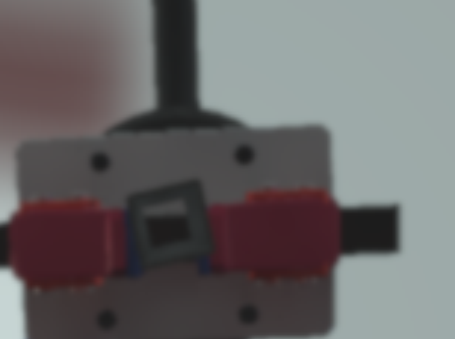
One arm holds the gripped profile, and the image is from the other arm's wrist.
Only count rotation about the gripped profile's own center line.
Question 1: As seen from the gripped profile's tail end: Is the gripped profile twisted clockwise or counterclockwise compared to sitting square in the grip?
clockwise
